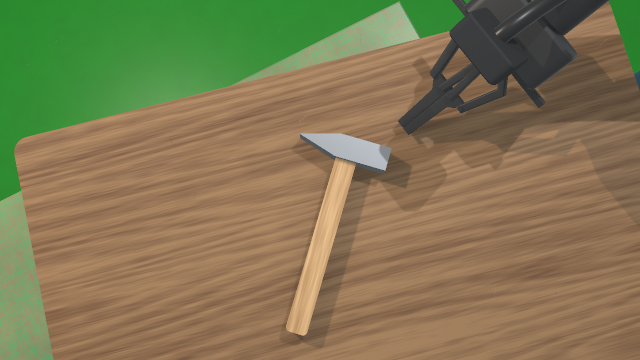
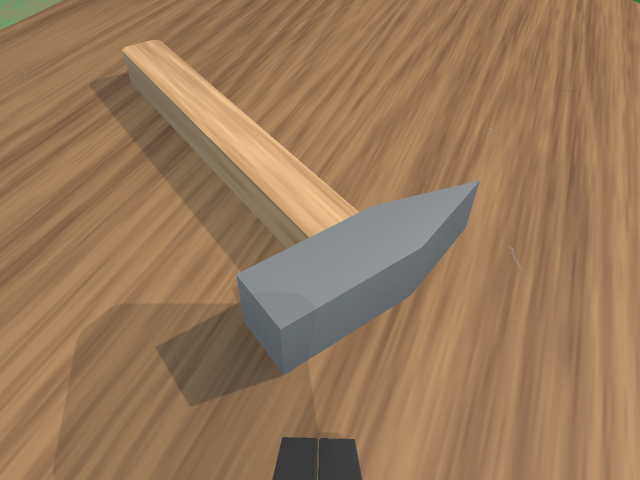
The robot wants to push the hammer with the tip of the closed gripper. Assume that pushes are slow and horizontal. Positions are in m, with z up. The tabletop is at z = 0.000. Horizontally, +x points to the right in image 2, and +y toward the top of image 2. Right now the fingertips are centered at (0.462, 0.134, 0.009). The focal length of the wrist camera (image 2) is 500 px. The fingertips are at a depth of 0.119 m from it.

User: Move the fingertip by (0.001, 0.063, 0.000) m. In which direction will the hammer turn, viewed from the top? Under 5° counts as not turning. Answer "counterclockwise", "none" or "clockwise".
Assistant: clockwise

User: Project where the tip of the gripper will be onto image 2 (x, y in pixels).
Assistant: (321, 259)

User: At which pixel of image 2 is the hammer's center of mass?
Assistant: (337, 250)

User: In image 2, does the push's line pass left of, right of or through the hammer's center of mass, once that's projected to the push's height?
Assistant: Left of it
